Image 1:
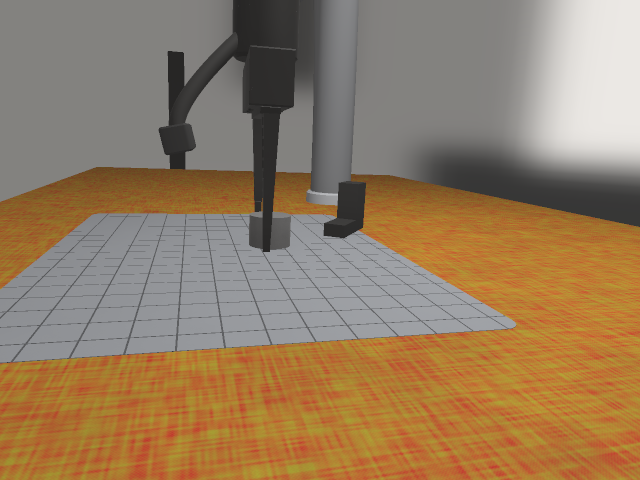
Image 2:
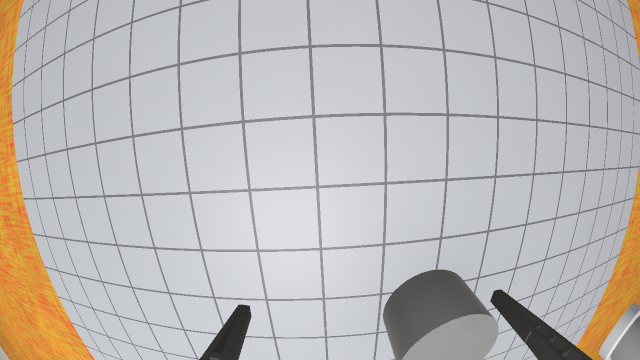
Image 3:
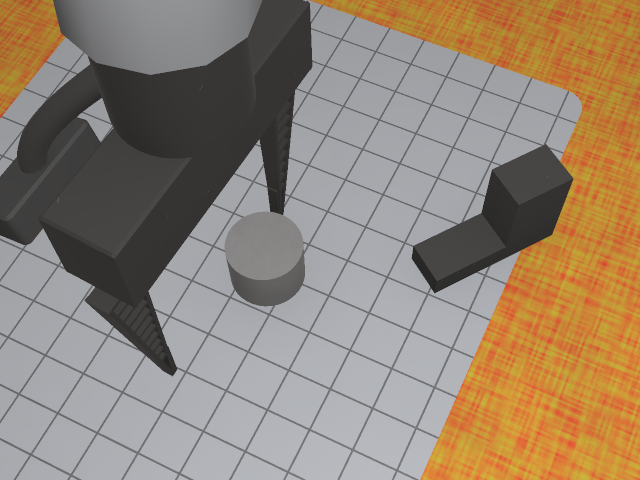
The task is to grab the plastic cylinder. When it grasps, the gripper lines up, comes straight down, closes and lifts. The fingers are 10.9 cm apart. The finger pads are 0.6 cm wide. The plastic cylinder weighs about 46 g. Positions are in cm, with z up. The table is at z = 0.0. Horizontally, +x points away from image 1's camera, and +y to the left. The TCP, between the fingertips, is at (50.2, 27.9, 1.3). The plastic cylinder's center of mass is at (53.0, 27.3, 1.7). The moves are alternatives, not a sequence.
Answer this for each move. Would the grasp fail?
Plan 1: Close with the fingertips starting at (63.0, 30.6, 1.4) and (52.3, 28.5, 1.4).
Yes
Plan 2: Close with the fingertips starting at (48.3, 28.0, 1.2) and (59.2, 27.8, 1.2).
No
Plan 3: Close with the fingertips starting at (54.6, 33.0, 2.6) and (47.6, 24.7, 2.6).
Yes
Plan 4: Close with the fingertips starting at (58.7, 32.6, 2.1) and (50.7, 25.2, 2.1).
No
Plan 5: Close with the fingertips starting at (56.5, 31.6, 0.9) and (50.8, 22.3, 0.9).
No
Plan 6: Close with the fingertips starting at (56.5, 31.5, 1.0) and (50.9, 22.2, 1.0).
No
